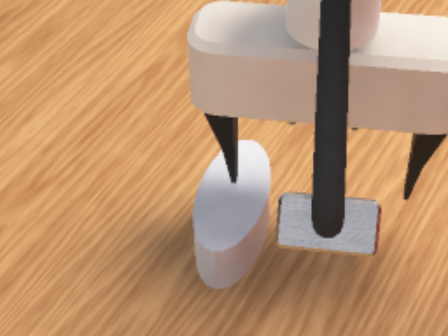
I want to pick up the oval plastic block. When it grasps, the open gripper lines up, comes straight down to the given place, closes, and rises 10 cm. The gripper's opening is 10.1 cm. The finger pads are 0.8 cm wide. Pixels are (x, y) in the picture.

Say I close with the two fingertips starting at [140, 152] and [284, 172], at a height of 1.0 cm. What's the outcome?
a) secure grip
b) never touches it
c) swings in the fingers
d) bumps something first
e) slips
e
